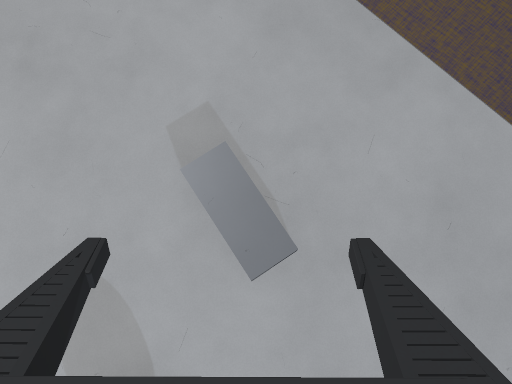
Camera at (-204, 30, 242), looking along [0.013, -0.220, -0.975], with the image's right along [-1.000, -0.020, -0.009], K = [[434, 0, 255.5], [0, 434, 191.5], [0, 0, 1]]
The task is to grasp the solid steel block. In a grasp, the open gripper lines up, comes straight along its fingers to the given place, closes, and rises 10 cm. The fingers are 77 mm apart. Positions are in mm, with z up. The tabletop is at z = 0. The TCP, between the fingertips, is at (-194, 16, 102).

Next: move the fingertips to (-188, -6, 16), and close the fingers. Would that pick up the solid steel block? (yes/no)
no
